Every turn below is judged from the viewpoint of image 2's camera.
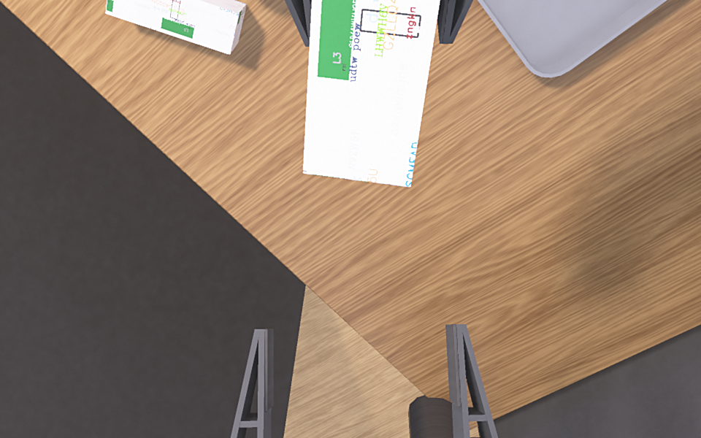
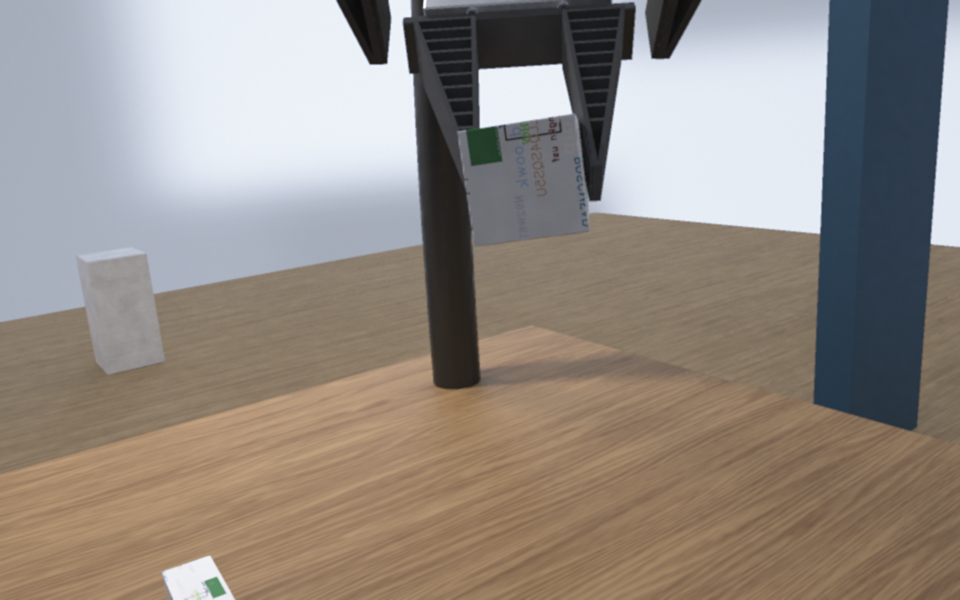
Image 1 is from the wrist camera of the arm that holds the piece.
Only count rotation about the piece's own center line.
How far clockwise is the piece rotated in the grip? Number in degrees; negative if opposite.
-5

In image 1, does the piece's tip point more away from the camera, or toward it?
away
